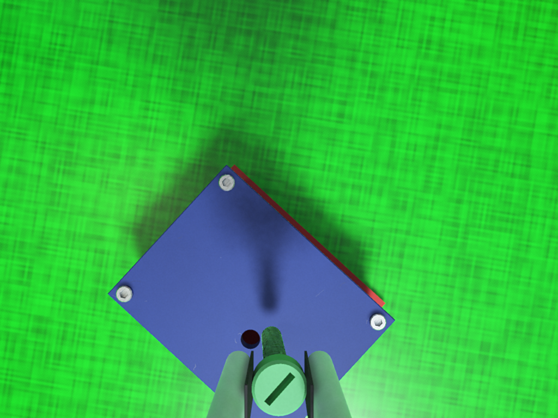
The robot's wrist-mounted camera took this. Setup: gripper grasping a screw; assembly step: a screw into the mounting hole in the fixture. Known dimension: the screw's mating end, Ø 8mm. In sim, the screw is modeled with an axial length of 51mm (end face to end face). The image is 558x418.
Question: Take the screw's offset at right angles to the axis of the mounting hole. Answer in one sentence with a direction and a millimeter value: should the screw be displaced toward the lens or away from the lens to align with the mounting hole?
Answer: It should be displaced 6.5 mm away from the lens.

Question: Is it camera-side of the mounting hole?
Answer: Yes.

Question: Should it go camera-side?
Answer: No.

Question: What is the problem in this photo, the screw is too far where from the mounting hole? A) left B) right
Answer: B

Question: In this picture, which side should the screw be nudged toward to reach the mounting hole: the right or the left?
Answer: It should be nudged toward the left.

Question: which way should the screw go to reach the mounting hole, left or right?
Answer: left

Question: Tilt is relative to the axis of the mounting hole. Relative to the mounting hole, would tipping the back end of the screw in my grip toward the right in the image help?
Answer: No

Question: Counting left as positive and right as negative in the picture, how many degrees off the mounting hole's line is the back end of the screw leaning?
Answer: -4°

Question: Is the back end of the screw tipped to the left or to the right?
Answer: right

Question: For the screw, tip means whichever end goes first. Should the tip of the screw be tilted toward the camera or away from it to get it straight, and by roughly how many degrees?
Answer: Toward the camera, 2°

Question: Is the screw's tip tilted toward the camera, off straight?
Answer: No.

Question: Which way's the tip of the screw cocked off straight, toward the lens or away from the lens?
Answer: Away
